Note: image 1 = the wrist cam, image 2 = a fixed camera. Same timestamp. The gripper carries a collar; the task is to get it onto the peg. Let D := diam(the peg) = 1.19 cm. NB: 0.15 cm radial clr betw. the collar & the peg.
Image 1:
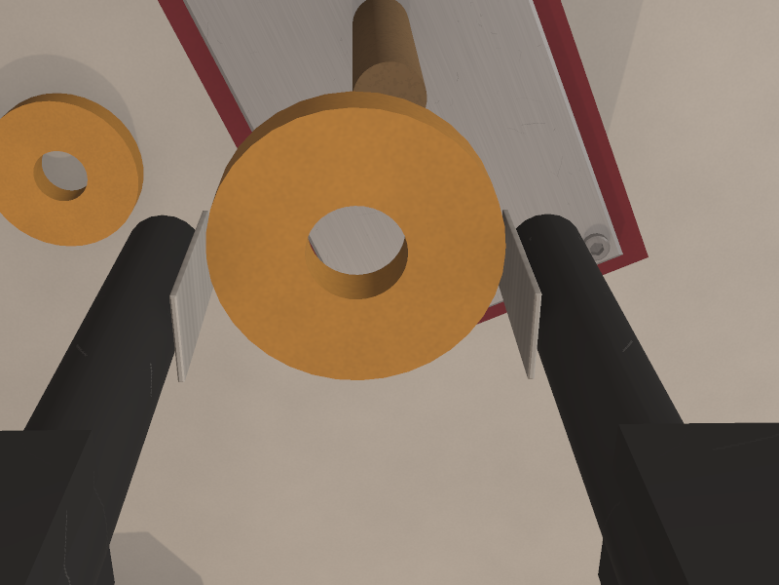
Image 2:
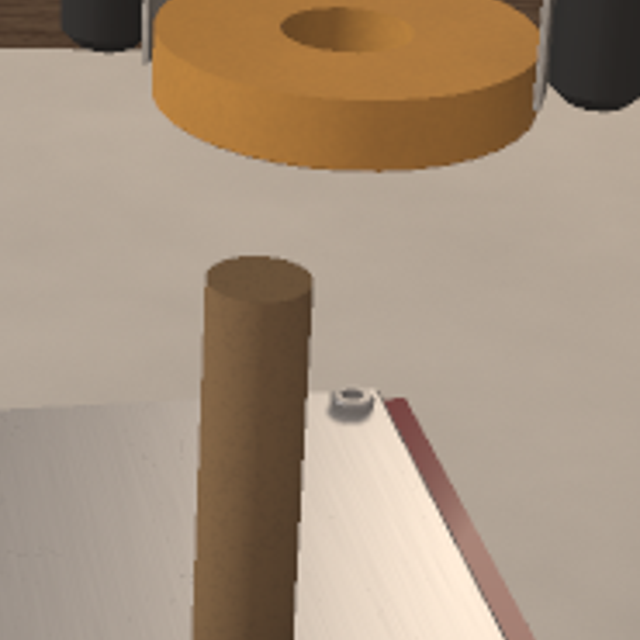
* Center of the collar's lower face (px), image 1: (356, 230)
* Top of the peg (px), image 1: (389, 98)
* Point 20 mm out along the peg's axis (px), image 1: (394, 139)
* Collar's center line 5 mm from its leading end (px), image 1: (356, 244)
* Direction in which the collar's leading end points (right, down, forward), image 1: [-0.03, -0.46, 0.89]
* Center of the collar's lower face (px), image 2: (343, 97)
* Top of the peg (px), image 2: (259, 278)
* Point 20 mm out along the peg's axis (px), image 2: (267, 110)
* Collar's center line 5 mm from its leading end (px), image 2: (345, 56)
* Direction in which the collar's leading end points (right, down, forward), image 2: [-0.02, 0.93, 0.37]
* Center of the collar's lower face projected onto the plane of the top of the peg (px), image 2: (335, 228)
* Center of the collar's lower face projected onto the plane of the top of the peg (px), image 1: (356, 191)

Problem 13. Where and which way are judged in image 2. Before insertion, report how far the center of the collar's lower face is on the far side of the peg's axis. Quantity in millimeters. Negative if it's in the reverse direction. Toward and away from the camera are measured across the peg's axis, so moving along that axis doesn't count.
14.5

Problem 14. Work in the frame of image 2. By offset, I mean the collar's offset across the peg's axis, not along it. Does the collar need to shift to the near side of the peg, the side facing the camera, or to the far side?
near

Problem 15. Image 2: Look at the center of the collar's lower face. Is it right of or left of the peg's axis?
Right

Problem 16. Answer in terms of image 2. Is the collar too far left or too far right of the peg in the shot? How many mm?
Right, 8.2 mm

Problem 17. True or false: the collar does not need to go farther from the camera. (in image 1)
True

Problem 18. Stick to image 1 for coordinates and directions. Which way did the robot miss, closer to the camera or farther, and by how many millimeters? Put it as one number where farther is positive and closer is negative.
+15.4 mm
